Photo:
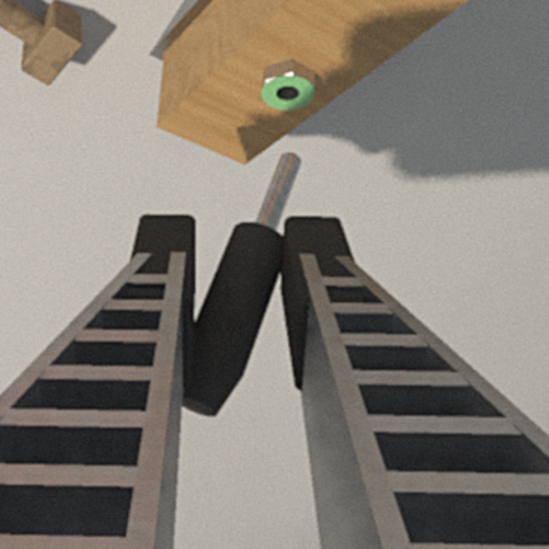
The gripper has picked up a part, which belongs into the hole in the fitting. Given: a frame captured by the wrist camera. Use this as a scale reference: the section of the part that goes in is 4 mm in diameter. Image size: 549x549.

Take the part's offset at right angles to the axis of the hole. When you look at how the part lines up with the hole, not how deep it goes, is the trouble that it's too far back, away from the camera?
Yes
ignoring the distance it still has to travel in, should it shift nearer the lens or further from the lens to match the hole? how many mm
nearer the lens, 1 mm
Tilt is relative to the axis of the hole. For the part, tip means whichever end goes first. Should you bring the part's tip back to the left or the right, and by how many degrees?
The left, 18°
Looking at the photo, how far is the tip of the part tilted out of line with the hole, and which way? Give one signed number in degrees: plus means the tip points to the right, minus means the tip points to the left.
18°
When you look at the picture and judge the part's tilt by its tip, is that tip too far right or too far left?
The tip is too far right.
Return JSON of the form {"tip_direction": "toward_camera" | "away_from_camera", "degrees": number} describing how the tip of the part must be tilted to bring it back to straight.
{"tip_direction": "toward_camera", "degrees": 3}
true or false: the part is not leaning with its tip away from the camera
false
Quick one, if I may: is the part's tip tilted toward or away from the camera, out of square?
Away
